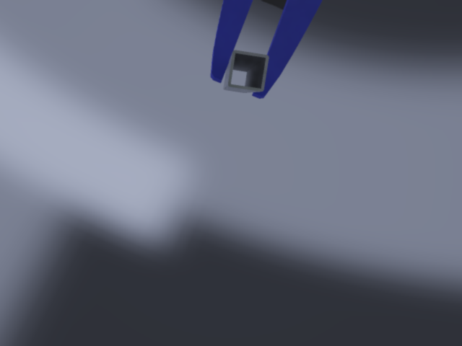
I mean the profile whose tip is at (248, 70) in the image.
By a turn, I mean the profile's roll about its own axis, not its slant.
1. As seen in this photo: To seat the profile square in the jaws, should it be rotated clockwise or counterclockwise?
clockwise
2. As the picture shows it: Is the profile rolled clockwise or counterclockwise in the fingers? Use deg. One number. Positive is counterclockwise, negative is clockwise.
13
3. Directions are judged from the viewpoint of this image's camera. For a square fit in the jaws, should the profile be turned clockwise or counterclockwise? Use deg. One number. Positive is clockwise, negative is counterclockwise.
13
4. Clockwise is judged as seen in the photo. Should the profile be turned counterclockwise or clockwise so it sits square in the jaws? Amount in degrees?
clockwise, 13°
